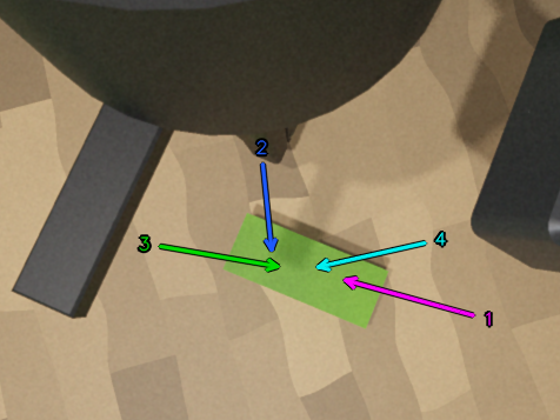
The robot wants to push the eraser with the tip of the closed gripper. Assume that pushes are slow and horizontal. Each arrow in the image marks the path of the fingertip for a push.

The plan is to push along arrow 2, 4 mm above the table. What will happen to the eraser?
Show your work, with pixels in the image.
The push goes from [262, 164] to [271, 249].
In the image, it goes mostly down.
The center of mass is at [305, 270].
The push's line passes left of the center of mass.
Pushing down, left of the center of mass, turns it counterclockwise.
Answer: It slides, and turns counterclockwise by about 30° (seen from above).
